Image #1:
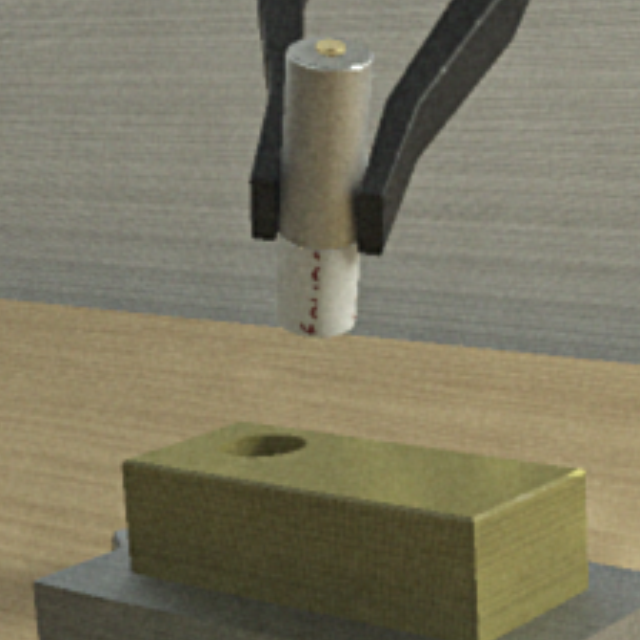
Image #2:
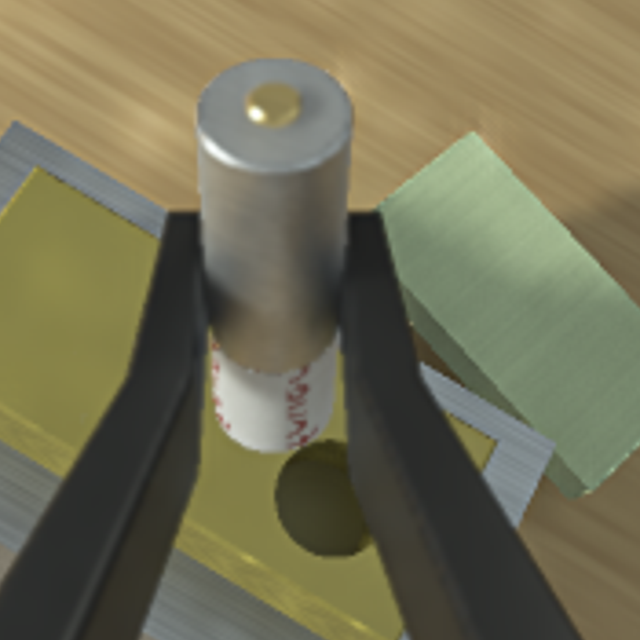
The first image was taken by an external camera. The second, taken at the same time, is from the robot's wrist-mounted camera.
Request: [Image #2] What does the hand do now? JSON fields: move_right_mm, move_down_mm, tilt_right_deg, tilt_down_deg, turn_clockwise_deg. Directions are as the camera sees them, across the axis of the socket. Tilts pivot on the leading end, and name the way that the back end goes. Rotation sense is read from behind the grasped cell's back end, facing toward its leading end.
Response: {"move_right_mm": 12.4, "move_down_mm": 6.9, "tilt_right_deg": 9, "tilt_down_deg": 17, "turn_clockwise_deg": 0}
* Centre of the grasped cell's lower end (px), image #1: (314, 319)
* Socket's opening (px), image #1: (262, 445)
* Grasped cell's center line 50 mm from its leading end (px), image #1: (330, 51)
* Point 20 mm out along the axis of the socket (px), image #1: (255, 338)
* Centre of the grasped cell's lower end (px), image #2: (274, 401)
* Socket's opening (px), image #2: (332, 497)
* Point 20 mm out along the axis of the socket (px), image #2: (367, 469)
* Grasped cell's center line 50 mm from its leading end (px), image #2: (274, 109)
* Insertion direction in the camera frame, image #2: [-0.17, 0.36, 0.92]
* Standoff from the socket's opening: 24.7 mm
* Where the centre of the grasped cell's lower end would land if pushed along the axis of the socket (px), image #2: (244, 444)
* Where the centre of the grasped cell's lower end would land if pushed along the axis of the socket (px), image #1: (322, 454)
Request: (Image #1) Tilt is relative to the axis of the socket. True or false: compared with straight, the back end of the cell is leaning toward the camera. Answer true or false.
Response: true
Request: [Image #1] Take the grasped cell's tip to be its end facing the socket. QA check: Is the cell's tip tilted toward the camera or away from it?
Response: The tip is tilted 18.9° away from the camera.
